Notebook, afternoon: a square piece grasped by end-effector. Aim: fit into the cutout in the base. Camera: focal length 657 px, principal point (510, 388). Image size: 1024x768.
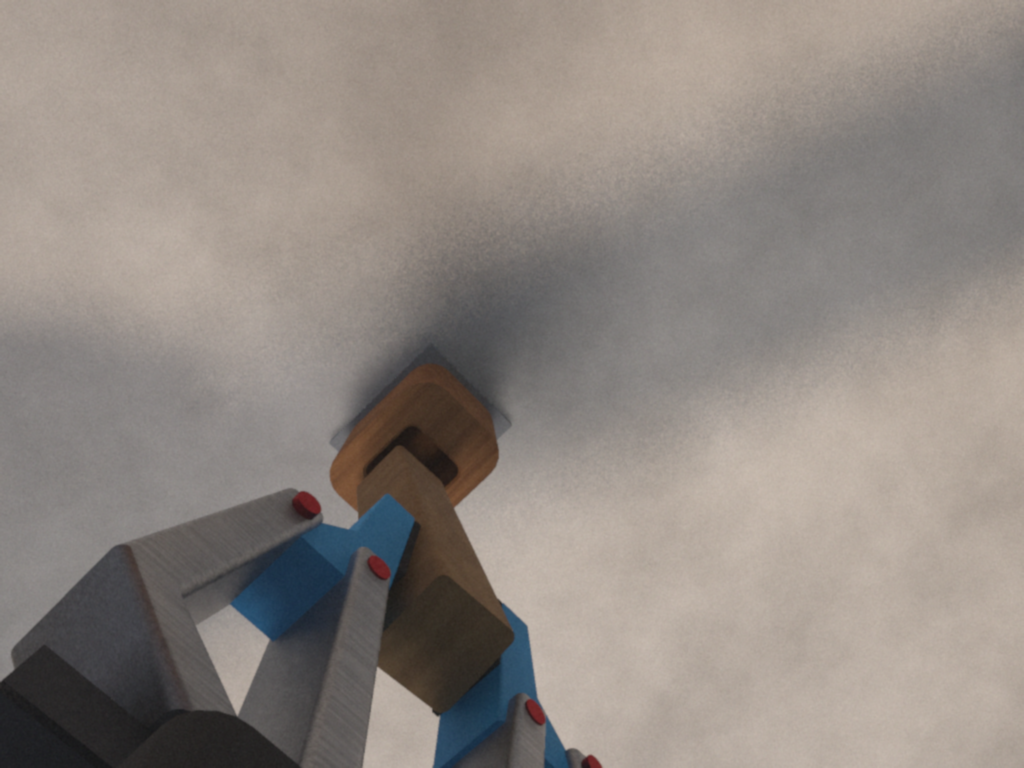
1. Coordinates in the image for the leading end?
(399, 486)

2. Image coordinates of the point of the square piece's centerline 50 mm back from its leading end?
(417, 550)

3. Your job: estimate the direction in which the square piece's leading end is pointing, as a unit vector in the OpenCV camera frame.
[-0.24, -0.16, 0.96]

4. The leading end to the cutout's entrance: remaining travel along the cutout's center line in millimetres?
3.9 mm

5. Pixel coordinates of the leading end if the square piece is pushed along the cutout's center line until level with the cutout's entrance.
(400, 482)

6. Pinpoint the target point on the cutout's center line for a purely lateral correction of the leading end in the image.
(411, 475)

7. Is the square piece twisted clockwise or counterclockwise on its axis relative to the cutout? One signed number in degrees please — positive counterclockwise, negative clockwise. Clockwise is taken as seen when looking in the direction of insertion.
0

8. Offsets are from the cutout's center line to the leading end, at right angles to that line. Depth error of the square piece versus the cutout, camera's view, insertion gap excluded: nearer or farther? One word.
farther

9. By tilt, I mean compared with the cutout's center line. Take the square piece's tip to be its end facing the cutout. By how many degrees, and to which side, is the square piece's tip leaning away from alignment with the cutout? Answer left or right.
9 degrees, left

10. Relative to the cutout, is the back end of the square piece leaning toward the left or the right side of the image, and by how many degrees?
Toward the right side, 9 degrees

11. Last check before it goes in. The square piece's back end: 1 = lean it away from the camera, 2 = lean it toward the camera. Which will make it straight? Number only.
1

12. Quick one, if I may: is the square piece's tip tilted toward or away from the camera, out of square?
Away
